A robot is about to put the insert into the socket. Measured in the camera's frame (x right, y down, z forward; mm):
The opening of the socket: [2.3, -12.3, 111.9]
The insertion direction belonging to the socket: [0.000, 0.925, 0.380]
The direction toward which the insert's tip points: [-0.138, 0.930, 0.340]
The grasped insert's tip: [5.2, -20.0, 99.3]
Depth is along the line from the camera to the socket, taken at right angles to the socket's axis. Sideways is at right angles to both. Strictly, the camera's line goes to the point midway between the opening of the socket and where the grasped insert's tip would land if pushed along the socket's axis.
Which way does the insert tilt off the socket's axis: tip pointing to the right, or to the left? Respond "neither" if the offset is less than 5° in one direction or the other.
Left

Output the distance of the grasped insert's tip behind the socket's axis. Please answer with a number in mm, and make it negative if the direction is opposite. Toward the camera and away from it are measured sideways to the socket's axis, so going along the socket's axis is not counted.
-9

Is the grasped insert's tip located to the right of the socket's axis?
Yes

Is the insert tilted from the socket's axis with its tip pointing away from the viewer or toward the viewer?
Toward
